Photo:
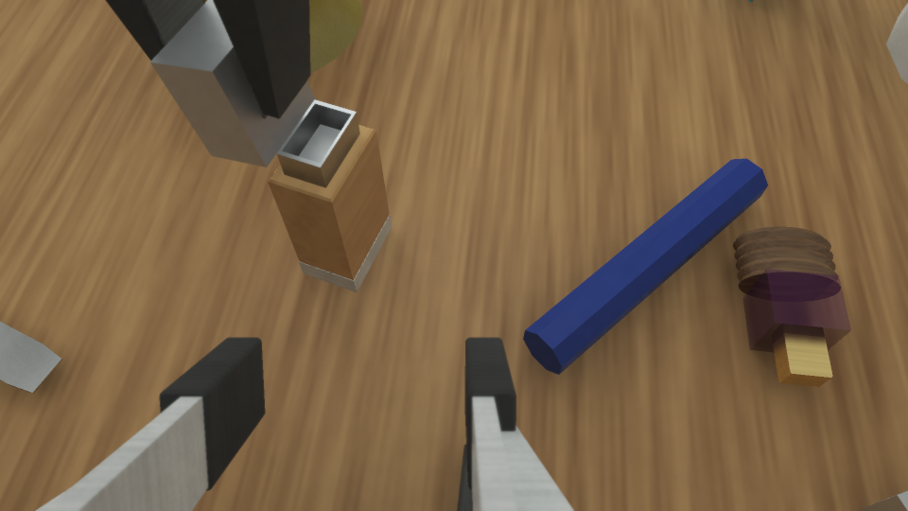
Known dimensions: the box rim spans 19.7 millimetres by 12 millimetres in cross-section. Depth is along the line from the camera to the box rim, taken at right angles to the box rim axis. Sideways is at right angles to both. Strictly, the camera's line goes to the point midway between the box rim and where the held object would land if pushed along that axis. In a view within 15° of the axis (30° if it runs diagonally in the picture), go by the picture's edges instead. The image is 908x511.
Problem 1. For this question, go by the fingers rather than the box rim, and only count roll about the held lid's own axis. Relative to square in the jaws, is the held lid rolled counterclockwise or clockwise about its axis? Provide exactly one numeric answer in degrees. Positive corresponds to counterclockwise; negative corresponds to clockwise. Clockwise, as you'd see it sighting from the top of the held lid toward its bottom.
0

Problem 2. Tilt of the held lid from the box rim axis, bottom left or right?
Right

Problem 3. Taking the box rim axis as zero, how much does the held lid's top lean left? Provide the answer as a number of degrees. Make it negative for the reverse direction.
+7

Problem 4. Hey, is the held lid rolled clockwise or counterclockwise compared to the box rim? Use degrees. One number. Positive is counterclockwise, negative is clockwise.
0

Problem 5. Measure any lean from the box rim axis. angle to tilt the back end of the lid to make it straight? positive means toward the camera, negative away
+7°

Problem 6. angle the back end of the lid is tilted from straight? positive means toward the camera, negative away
-7°

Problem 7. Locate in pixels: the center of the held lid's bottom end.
[264, 127]

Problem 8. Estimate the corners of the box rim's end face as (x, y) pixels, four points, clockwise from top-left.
[314, 99], [356, 111], [320, 167], [276, 153]

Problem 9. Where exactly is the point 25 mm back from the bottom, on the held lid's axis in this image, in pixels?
[219, 42]

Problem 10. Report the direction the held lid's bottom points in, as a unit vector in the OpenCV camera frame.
[0.16, 0.58, 0.80]

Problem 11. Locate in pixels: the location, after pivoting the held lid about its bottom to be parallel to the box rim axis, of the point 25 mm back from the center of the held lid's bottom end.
[235, 45]

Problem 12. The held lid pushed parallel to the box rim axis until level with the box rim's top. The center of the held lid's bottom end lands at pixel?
[267, 135]
